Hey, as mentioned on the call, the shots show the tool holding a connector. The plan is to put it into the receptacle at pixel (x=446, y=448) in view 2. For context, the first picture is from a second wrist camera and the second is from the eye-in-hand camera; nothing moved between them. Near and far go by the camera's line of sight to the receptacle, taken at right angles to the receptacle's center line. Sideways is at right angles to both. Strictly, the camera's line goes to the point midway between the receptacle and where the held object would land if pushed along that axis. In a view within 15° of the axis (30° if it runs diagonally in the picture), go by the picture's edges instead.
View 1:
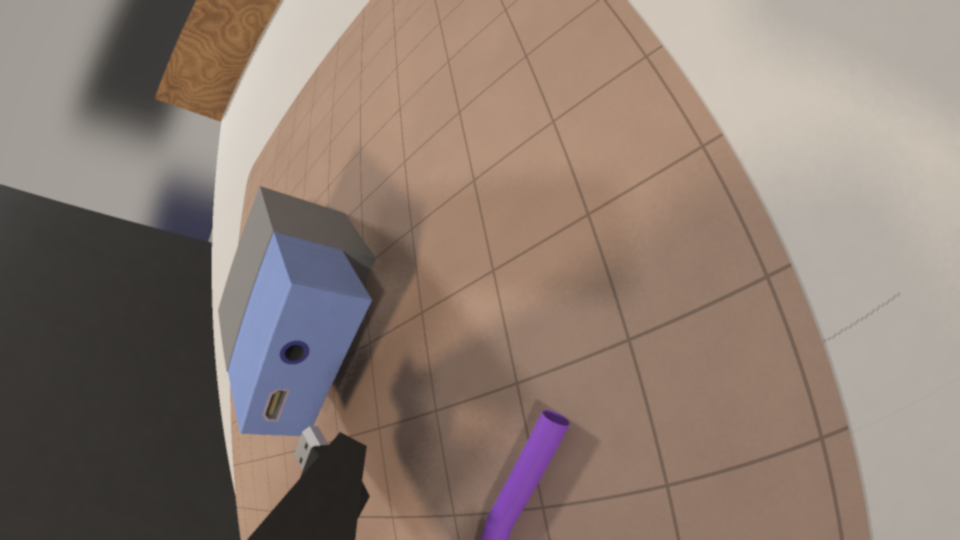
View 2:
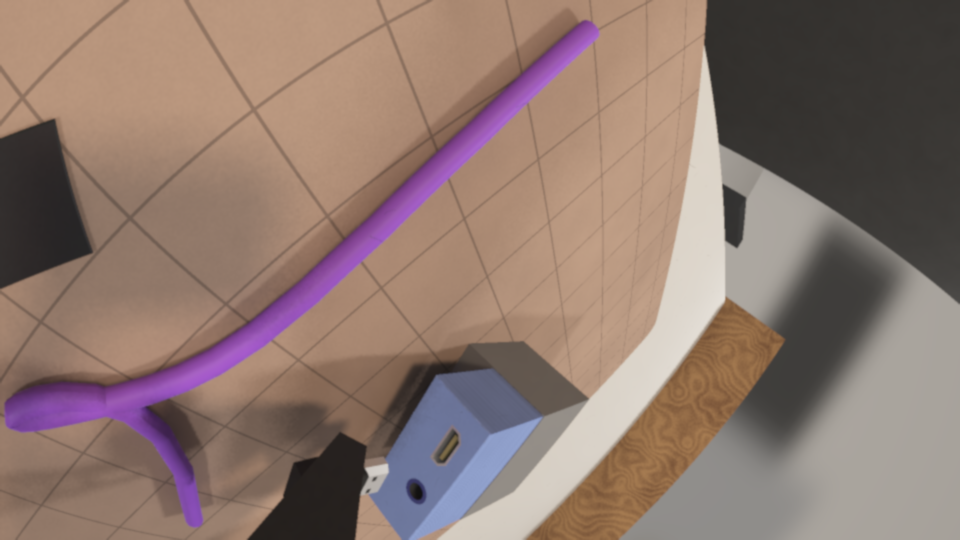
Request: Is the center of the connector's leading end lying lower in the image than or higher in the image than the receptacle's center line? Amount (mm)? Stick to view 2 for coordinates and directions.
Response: Lower, 3 mm
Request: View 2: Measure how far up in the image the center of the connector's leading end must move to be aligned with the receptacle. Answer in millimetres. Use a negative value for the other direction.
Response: 3
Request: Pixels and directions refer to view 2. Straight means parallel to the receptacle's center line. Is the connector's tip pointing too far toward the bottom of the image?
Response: Yes
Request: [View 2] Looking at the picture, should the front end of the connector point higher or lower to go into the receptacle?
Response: higher
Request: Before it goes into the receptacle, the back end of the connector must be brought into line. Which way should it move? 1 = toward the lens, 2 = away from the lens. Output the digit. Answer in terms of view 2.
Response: 1
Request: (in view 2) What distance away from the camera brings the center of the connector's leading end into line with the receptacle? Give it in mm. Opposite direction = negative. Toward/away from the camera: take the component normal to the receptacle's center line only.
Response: -8
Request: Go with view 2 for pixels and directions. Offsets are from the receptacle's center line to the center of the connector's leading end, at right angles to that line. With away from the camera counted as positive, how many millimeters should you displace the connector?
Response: -8 mm
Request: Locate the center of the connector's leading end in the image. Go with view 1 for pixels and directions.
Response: [304, 442]
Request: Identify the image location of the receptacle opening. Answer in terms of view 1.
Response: [274, 405]
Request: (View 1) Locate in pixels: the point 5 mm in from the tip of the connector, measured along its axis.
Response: [311, 454]
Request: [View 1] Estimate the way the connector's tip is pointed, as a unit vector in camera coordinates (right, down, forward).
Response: [-0.63, -0.47, 0.62]
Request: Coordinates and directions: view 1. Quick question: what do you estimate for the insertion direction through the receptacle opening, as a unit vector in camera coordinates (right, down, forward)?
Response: [-0.54, -0.50, 0.68]
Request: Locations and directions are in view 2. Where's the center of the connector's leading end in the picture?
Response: [379, 476]
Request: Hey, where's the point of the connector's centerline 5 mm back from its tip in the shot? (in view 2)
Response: [365, 479]
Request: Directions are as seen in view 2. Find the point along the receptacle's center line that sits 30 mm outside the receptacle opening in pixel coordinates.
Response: [374, 468]
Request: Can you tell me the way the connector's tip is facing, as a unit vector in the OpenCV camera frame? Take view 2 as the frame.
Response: [0.67, 0.12, 0.73]
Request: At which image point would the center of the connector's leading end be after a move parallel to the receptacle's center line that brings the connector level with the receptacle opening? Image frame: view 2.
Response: [432, 461]
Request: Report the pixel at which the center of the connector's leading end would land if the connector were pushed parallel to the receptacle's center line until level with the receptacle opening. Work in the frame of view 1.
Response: [285, 388]
